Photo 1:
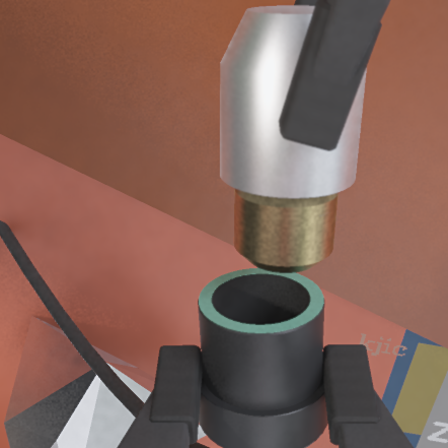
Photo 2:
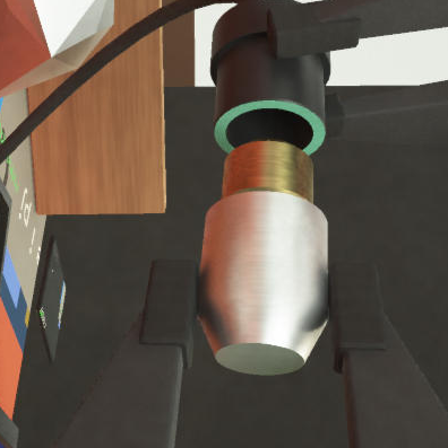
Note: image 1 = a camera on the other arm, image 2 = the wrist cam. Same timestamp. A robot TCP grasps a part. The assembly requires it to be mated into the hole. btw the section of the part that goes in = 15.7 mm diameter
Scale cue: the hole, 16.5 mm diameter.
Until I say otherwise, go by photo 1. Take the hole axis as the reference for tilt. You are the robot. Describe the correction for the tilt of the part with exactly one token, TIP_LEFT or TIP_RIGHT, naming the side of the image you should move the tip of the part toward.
TIP_RIGHT

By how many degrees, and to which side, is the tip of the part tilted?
3° to the left

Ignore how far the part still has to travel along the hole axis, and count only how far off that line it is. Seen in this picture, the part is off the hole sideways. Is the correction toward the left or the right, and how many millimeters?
Toward the left, 3.6 mm

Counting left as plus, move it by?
3.6 mm

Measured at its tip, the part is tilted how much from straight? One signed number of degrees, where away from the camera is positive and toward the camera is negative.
-2°
